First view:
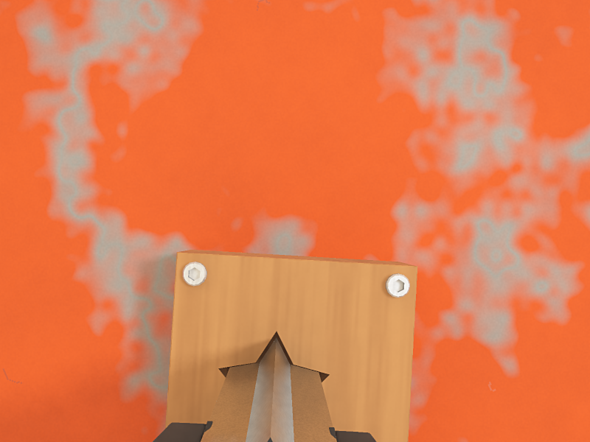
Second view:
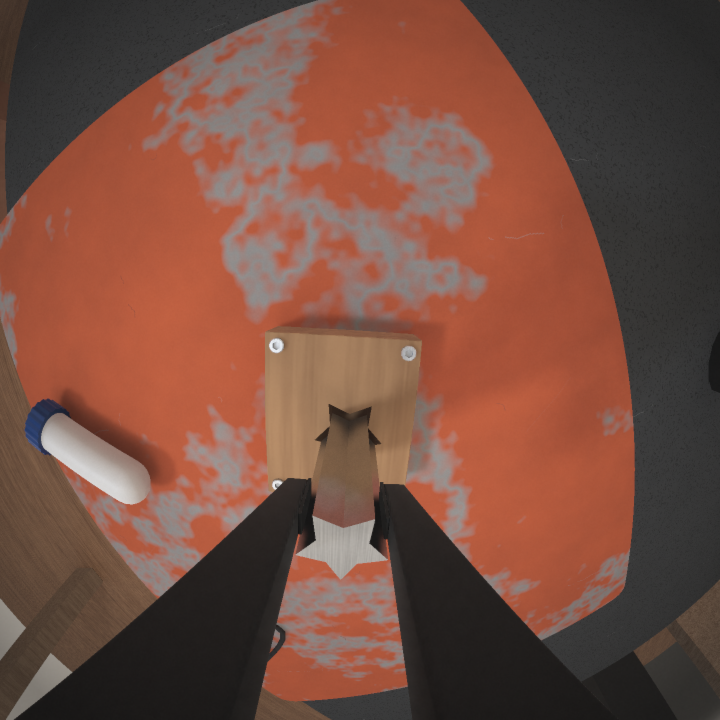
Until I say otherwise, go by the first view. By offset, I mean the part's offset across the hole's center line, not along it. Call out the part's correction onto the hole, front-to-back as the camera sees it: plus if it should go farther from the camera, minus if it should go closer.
+1.5 mm
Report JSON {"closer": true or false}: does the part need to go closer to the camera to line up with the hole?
{"closer": false}
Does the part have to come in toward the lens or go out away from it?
out
